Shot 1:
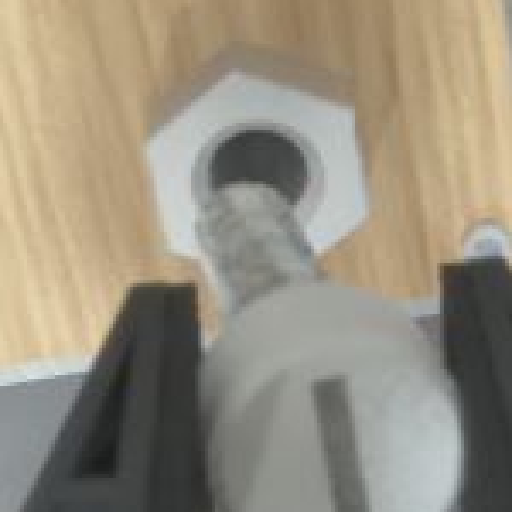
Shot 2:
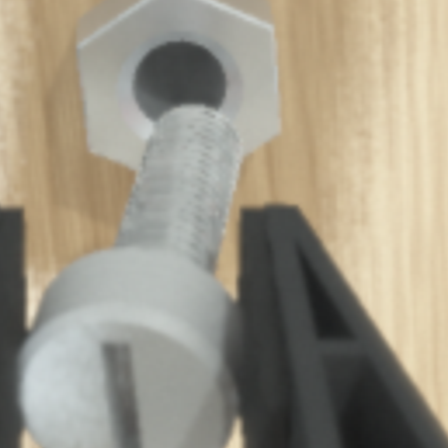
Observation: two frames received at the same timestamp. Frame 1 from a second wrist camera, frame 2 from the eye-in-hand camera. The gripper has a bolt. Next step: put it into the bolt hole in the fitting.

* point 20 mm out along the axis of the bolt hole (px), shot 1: [259, 279]
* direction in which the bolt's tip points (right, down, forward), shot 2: [0.16, -0.55, 0.82]
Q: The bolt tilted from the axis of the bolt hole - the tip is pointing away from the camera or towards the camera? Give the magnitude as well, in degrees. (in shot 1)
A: away, 6.3 degrees
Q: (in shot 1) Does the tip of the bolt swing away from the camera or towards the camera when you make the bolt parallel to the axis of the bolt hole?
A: towards
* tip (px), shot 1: [243, 229]
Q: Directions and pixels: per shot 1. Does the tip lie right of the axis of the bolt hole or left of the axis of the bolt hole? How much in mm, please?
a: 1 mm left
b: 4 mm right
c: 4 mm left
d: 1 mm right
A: a
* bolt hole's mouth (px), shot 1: [258, 182]
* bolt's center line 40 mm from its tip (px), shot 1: [327, 424]
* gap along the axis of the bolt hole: 12 mm
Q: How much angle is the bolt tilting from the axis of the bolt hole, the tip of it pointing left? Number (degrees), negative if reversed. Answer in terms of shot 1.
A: 8.9
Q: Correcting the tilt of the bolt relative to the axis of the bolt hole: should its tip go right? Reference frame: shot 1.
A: yes
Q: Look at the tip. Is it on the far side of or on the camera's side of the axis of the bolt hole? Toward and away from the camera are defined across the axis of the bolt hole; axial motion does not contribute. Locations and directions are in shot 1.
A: camera's side
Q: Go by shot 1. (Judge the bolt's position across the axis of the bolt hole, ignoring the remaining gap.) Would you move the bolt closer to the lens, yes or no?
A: No
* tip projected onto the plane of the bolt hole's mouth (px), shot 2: [192, 101]
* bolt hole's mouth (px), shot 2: [179, 91]
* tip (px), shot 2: [196, 145]
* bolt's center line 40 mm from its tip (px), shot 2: [133, 368]
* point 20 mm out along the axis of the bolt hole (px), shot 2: [184, 165]
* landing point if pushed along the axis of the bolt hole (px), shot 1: [243, 173]
